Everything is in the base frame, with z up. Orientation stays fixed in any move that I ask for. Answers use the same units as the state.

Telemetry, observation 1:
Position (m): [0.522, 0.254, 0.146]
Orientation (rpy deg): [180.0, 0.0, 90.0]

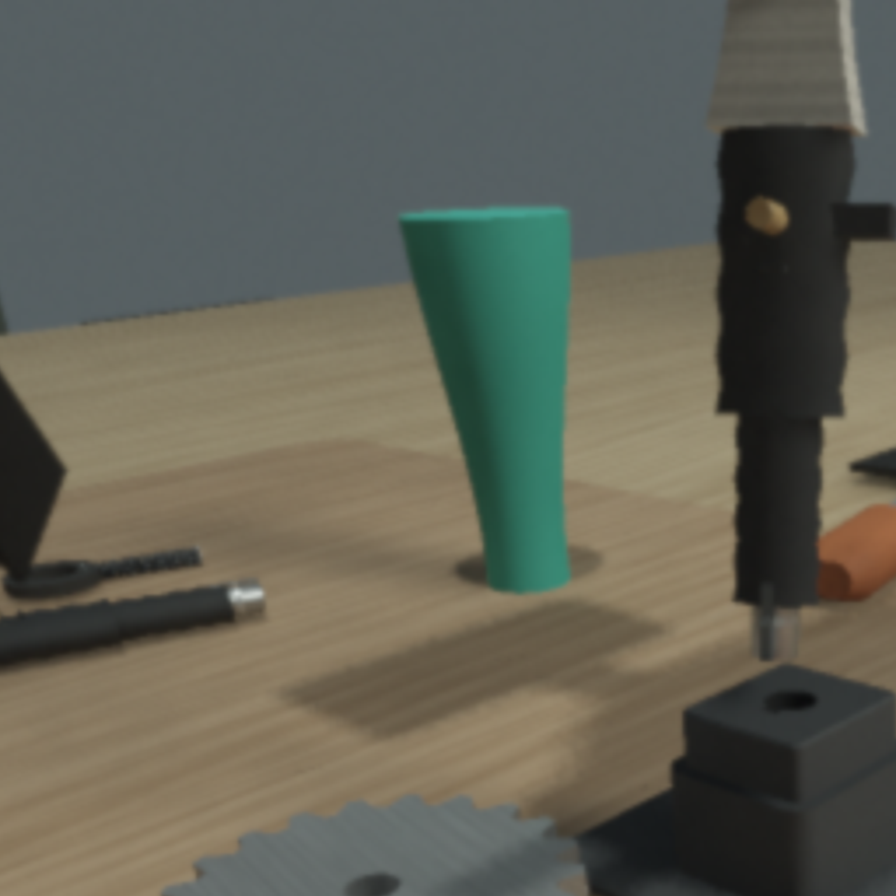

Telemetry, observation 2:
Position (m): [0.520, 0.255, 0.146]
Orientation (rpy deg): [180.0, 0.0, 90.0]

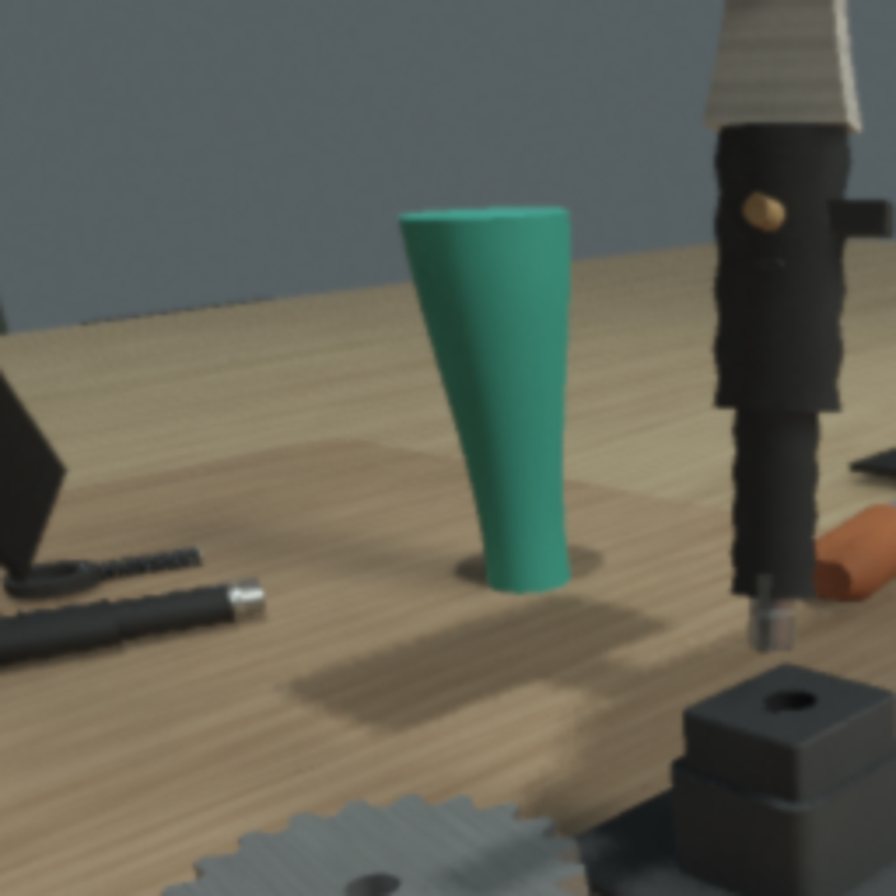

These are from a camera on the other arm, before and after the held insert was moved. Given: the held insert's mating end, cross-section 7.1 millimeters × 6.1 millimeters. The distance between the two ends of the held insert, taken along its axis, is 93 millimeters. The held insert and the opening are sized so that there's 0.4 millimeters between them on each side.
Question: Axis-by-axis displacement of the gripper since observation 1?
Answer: [-0.002, 0.001, 0.000]

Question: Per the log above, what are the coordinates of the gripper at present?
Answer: [0.520, 0.255, 0.146]

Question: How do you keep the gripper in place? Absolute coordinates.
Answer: [0.520, 0.255, 0.146]

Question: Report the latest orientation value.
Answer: [180.0, 0.0, 90.0]
